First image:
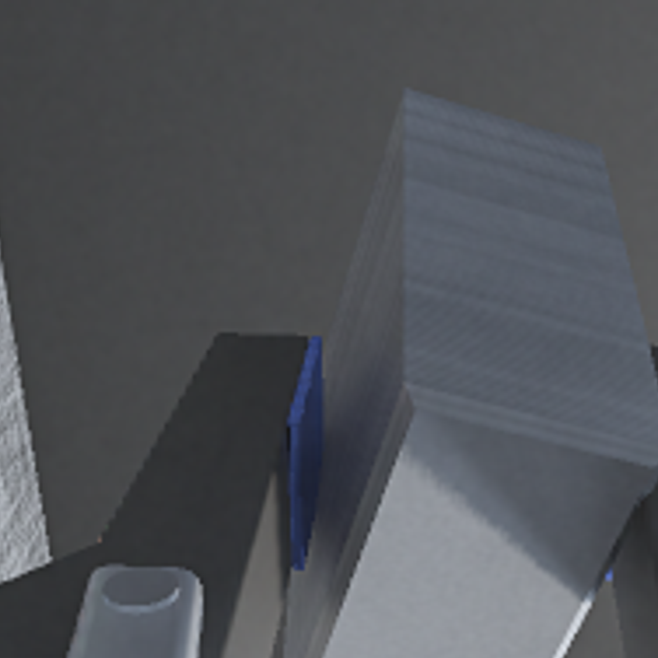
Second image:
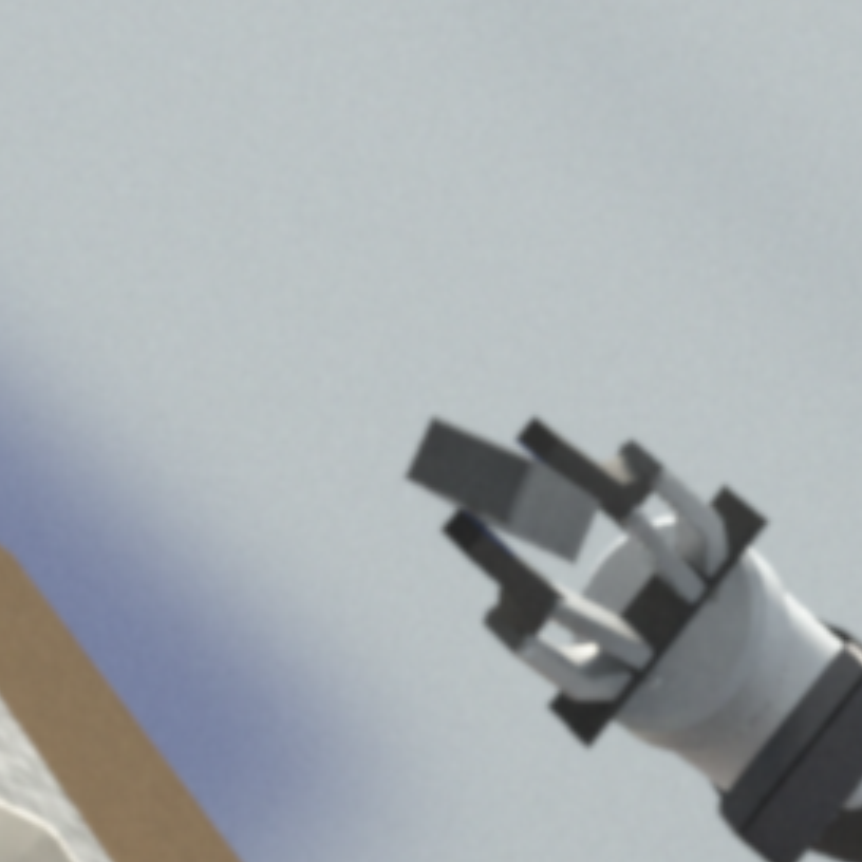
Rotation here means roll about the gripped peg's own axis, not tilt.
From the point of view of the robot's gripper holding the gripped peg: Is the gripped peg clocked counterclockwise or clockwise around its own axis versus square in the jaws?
Clockwise
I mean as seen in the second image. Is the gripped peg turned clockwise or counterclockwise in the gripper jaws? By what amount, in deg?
Counterclockwise, 17°
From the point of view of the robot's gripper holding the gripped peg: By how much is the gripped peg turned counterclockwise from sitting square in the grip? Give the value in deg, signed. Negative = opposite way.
-17
